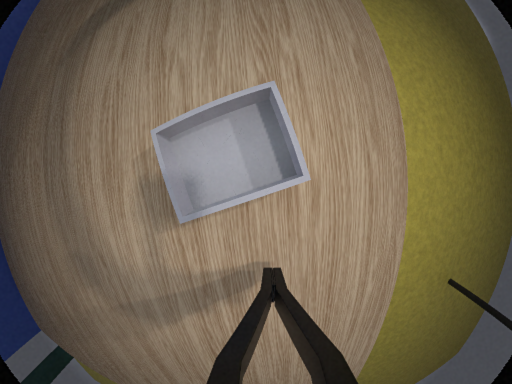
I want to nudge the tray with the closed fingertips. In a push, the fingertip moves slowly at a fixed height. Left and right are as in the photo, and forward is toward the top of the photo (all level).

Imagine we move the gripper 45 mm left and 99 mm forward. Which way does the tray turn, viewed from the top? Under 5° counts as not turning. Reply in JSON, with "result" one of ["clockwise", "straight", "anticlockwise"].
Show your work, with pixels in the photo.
The push goes from (271, 276) to (209, 145).
In the photo, it goes mostly up.
The center of mass is at (228, 153).
The push's line passes left of the center of mass.
Pushing up, left of the center of mass, turns it clockwise.
Answer: {"result": "clockwise"}
